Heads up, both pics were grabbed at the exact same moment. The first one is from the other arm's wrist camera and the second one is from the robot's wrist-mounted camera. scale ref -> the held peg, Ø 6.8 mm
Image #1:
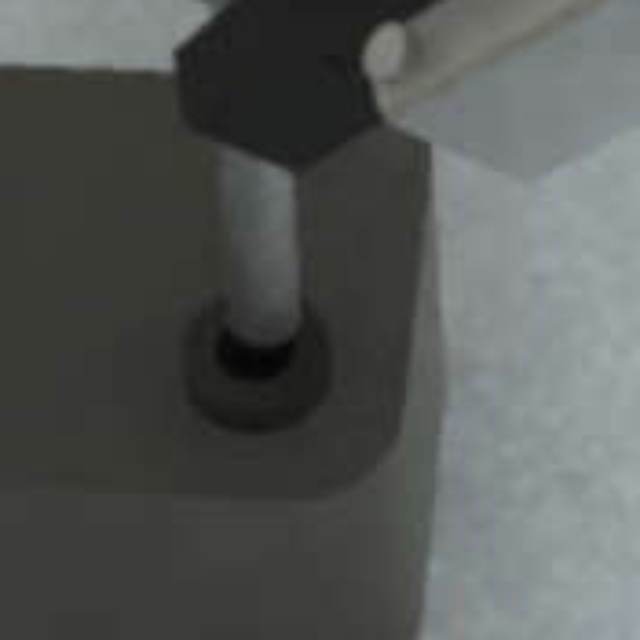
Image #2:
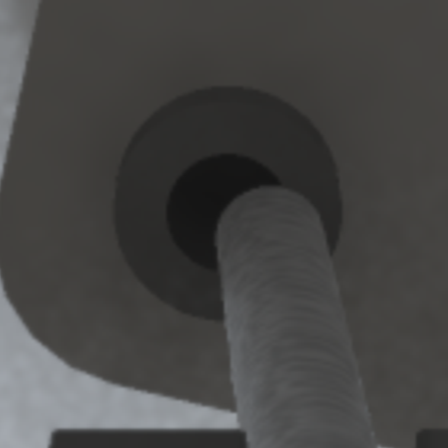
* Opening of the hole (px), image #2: (227, 213)
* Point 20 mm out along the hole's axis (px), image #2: (226, 317)
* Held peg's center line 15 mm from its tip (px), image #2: (286, 326)
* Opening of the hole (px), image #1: (255, 348)
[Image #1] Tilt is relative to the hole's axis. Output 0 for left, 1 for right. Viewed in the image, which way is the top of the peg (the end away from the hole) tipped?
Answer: 1
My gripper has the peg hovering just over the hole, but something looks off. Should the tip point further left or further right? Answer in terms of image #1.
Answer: Further right.
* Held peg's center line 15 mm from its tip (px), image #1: (259, 221)
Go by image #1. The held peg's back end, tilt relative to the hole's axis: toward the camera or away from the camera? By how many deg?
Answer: Away, 3 deg
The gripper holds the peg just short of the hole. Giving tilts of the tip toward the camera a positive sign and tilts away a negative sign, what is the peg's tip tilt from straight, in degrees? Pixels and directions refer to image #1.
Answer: +3°
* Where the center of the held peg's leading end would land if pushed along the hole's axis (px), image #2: (269, 232)
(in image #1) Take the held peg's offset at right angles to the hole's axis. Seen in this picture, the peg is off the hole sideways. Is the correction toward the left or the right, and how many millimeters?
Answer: Toward the left, 1 mm
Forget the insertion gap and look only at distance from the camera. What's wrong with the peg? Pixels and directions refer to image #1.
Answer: Too far from the camera.
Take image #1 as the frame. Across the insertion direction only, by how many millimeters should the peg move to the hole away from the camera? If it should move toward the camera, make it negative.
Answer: -3 mm
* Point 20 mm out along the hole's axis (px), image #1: (236, 222)
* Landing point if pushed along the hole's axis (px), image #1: (264, 324)
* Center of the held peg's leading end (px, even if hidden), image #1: (264, 322)
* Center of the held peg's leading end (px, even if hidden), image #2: (269, 234)
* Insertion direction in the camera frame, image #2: [-0.03, -0.37, 0.93]
